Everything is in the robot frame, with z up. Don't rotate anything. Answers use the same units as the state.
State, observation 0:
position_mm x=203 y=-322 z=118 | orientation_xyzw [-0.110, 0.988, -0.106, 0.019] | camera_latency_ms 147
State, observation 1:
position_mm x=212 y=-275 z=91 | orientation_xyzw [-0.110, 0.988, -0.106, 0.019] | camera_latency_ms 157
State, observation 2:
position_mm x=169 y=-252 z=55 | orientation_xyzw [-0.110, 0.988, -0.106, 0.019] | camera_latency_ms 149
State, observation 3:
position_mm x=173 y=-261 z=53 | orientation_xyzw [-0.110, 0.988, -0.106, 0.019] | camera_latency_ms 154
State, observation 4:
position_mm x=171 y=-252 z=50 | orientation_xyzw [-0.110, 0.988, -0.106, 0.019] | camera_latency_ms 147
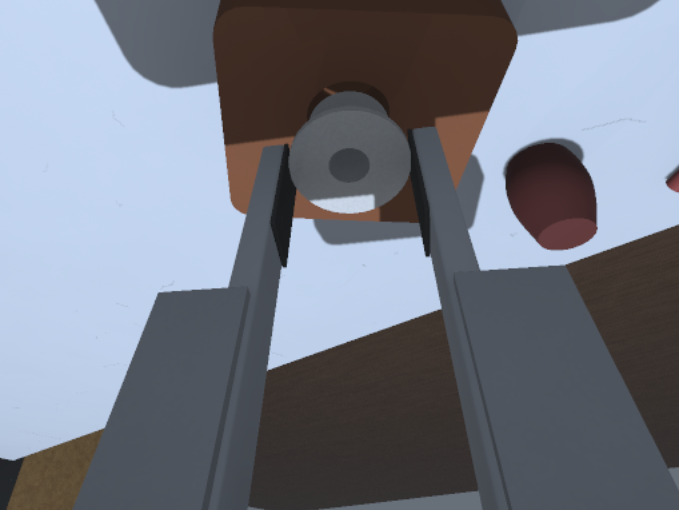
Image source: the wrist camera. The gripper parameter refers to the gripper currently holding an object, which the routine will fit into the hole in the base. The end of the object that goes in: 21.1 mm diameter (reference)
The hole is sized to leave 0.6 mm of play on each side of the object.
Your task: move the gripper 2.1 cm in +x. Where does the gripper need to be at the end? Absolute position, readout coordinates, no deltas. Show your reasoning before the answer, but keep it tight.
Now at x=171 y=-252 z=50
Move by x=21 y=0 z=0
x: 171 + 21 = 192
y: -252 + 0 = -252
z: 50 + 0 = 50
=> x=192 y=-252 z=50

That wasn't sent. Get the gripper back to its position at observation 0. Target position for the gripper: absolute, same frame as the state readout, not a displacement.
x=203 y=-322 z=118
